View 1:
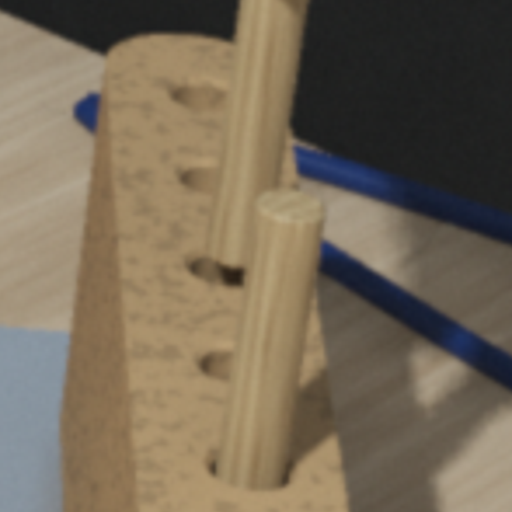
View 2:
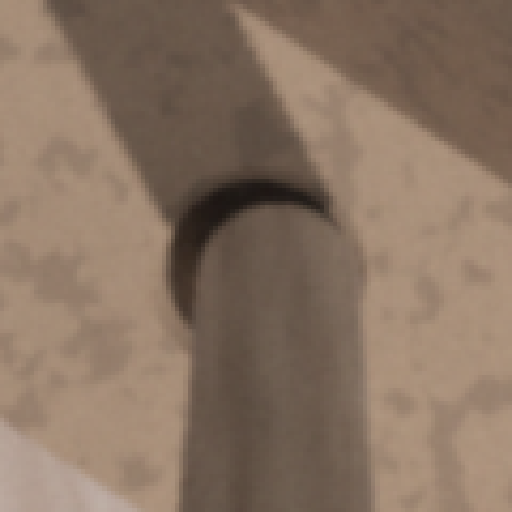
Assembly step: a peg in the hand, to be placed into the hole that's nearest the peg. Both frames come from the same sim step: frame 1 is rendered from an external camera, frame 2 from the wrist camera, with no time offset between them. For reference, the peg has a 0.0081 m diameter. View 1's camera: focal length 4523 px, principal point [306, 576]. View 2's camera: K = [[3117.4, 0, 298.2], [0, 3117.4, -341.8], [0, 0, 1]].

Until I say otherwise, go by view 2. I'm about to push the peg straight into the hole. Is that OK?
Not yet. Shift the peg 1.1 mm left. Then slide it straight in.
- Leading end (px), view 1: [236, 255]
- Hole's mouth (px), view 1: [227, 266]
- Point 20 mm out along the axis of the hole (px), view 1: [247, 125]
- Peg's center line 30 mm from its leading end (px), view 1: [268, 39]
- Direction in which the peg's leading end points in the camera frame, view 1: [-0.14, 0.85, 0.51]
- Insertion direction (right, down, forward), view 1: [-0.14, 0.85, 0.51]
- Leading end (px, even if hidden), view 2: [278, 280]
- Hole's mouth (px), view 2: [257, 273]
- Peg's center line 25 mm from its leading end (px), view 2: [277, 473]
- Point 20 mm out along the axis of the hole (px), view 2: [253, 418]
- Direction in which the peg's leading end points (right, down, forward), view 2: [-0.01, -0.13, 0.99]
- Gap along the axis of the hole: 2.1 mm
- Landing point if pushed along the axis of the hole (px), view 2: [278, 267]
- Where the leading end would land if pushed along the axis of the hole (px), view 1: [234, 269]
